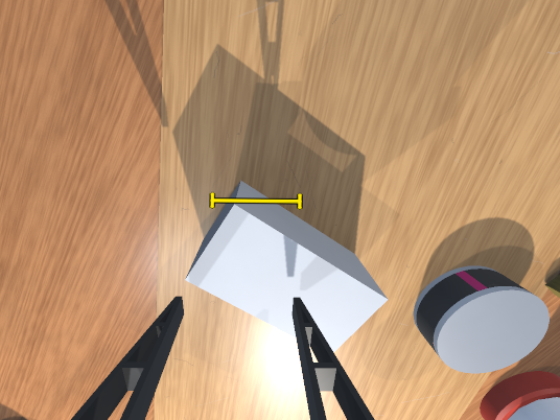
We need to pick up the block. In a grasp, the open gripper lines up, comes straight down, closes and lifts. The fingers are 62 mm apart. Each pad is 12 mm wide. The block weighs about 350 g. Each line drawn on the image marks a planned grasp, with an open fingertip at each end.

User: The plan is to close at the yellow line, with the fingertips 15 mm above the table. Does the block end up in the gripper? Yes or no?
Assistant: No
